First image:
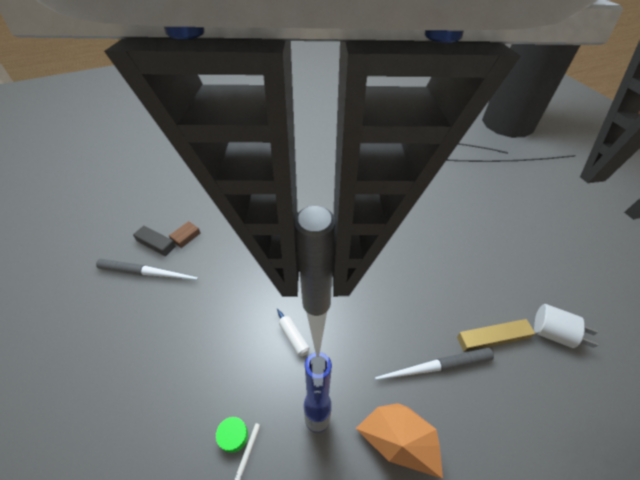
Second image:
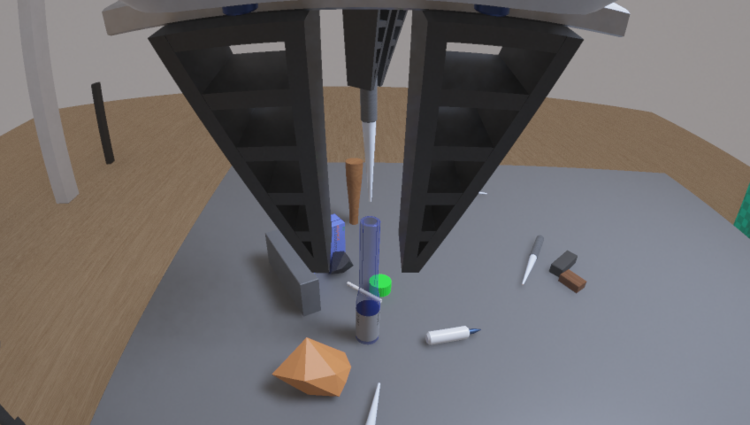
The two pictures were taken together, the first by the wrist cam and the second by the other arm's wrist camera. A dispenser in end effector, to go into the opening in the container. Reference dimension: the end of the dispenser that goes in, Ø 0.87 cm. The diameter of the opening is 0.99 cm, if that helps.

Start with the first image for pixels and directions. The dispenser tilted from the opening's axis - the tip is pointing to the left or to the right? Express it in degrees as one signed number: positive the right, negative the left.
1

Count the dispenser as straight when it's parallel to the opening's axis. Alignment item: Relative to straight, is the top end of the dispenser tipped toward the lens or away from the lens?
The top end is tipped 3° toward the lens.
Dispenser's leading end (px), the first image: x=317, y=355
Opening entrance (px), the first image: x=318, y=365
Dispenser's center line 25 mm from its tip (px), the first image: x=317, y=335
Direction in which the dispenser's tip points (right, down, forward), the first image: [-0.01, 0.59, 0.80]
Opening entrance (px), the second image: x=370, y=220
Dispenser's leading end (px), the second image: x=370, y=201
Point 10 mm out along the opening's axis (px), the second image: x=370, y=208
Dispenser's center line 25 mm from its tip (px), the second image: x=369, y=166
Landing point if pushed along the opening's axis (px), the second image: x=369, y=220
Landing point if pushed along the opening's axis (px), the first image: x=317, y=366
